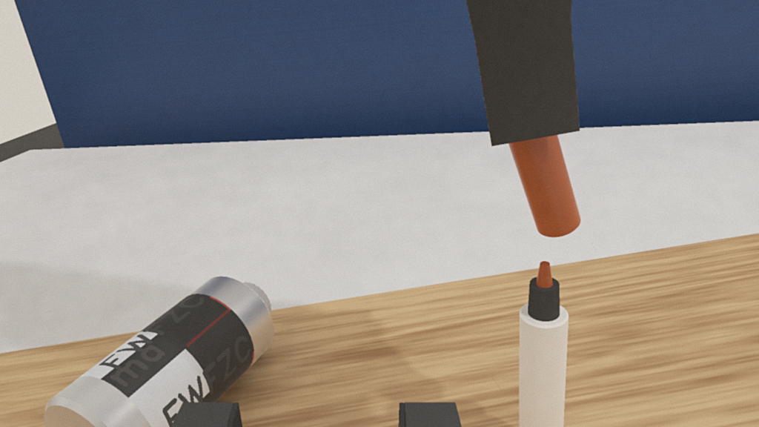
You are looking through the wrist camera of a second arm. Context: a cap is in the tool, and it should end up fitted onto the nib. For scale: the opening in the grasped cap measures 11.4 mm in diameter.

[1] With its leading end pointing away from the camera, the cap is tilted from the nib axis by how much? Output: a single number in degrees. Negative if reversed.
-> 14
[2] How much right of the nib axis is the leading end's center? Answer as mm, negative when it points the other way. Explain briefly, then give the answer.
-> Leading end at (558, 223), nib at (544, 263)
Gap along the axis ≈ 13.2 mm
Pushed straight on, it lands at (557, 260)
Its miss has a component of 12.4 px right
Scale that way ≈ 3.29 px/mm
Offset = 12.4 / 3.29 = 3.8 mm
So: 3.8
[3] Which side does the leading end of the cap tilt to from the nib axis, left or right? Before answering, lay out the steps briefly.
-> Leading end at (558, 223)
30 mm back along its center line: (533, 143)
If it were straight, that would be at (561, 130)
The difference has a component of 27.3 px left
At about 3.66 px/mm, that's 27.3 / 3.66 = 7.5 mm
Its tail end leans asin(7.5 / 30) = 14° that way, so its leading end points right
So: right
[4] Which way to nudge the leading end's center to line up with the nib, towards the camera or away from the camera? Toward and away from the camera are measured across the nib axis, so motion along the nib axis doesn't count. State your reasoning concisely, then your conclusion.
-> Leading end at (558, 223), nib at (544, 263)
Gap along the axis ≈ 13.2 mm
Pushed straight on, it lands at (557, 260)
Its miss has a component of 3.2 px away from the camera
Scale that way ≈ 1.55 px/mm
Offset = 3.2 / 1.55 = 2.1 mm
So: towards
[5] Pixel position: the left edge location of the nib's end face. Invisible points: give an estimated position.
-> (539, 263)
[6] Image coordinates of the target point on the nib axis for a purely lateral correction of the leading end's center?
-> (545, 226)
